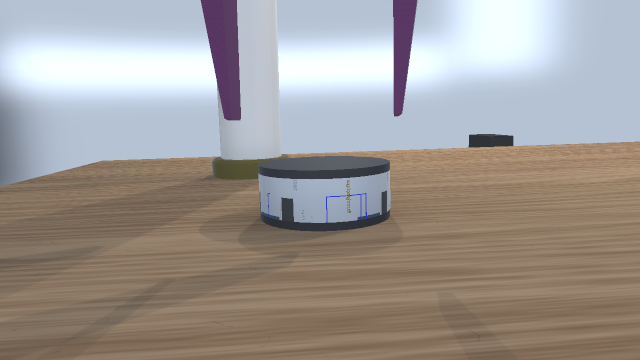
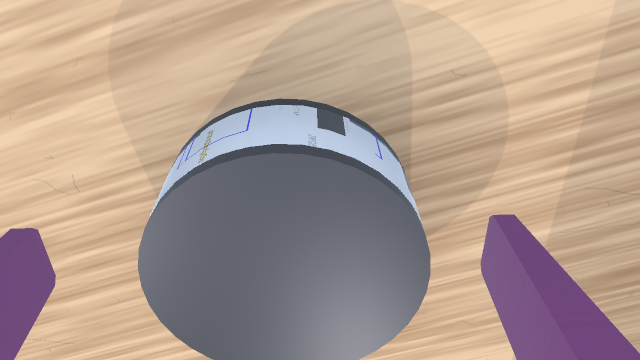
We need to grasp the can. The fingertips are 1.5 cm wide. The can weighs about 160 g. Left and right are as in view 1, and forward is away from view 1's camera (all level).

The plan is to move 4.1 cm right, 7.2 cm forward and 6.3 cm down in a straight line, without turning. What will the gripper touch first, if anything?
The can
